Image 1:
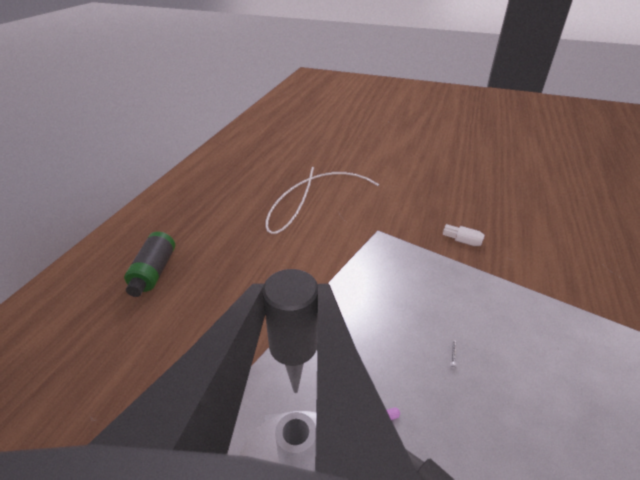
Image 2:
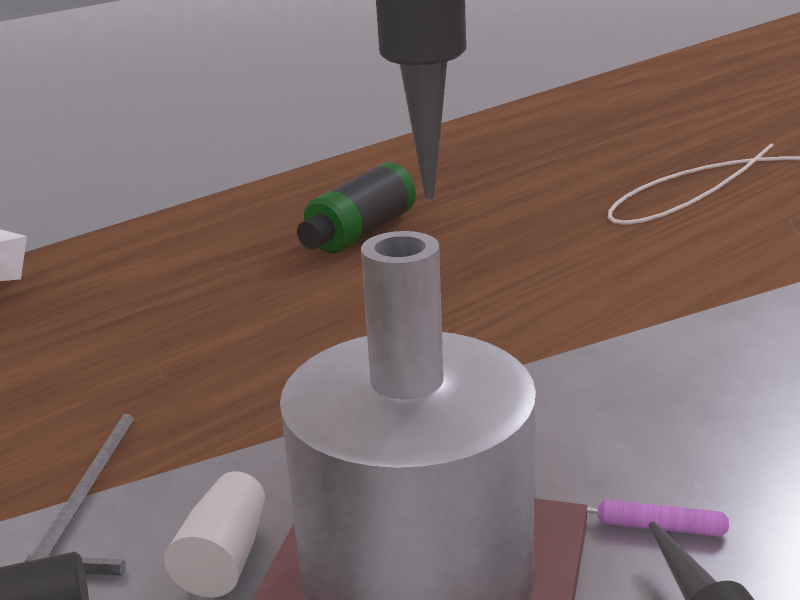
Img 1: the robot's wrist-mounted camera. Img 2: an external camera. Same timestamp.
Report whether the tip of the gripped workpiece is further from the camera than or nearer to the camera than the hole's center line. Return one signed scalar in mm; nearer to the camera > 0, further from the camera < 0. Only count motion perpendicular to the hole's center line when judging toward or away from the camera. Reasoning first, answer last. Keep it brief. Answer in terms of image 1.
Image 1: bottom at (295, 391), hole at (295, 431)
Image 2: bottom at (429, 197), hole at (400, 246)
Let g be the gap along the axis, d the offset away from image 1's camera, and s the offset to the right in image 1
s ≈ 1.1 mm
In image 1 it looks 17.2 mm out along the axis: 0.45 g + 0.89 d - 0.01 s = 17.2
In image 2 it looks 11.6 mm out along the axis: 0.91 g + 0.37 d - 0.17 s = 11.6
Solving: g = 6.4 mm, d = 16.1 mm
=> -16.1
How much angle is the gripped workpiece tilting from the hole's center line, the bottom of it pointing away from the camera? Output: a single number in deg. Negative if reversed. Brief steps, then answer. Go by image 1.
If it were straight, the gripped workpiece would be seen about 32° from end-on
It's seen about 29° from end-on
Its tail end leans 32 - 29 = 3° nearer to the camera, so its bottom points further from the camera
=> +3
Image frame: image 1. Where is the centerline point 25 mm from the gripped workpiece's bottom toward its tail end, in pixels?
(294, 360)
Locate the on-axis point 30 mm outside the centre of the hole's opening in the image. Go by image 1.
(293, 394)
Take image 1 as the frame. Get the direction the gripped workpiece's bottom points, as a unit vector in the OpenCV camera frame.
[-0.01, 0.75, 0.66]
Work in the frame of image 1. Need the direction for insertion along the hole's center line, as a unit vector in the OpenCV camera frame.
[0.00, 0.78, 0.63]
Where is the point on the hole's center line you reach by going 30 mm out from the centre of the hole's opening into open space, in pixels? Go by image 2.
(393, 123)
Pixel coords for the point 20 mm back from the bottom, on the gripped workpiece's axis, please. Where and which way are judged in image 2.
(426, 119)
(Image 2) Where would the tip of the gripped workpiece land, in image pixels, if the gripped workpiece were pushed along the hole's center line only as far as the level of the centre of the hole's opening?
(430, 222)
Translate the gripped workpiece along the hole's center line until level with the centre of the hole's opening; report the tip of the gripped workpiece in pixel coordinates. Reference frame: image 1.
(296, 398)
